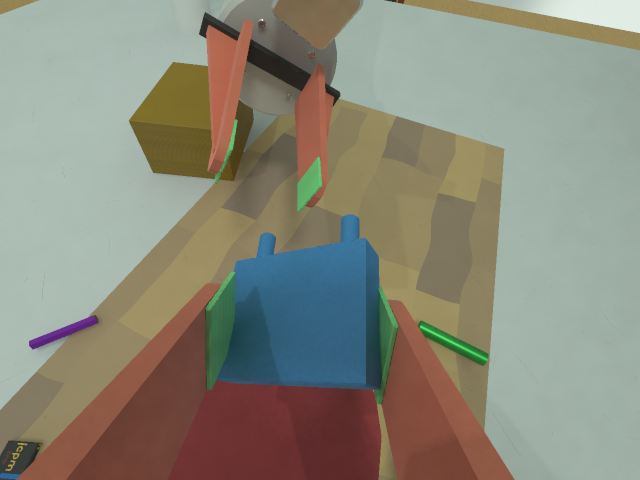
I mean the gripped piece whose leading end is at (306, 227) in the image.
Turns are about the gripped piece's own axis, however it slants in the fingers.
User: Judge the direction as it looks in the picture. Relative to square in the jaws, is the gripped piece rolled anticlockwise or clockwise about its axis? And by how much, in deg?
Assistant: 32° anticlockwise
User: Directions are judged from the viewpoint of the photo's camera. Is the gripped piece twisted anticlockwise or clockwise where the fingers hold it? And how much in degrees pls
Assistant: 32° anticlockwise
